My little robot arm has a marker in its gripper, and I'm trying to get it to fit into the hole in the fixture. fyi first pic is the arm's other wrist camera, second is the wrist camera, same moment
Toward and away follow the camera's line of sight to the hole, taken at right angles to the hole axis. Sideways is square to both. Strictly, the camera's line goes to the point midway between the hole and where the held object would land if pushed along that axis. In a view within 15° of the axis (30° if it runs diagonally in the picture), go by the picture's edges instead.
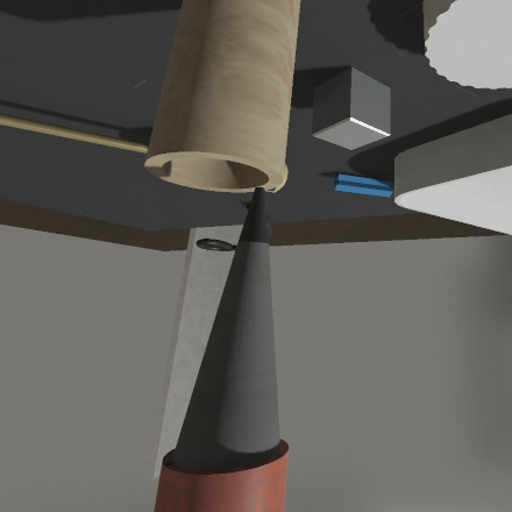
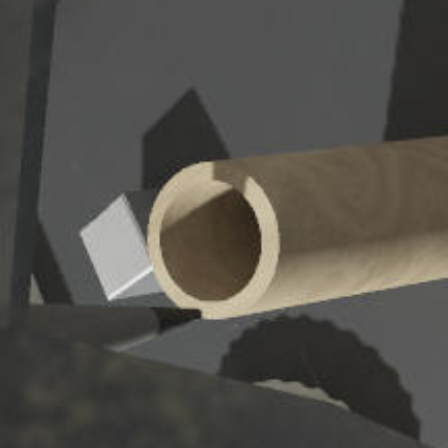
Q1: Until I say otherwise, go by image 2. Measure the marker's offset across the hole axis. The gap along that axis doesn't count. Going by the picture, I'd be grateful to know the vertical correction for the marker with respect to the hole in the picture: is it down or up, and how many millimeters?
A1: Up, 10.2 mm
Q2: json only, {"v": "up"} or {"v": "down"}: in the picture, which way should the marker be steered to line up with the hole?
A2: {"v": "up"}
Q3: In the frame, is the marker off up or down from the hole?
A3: down
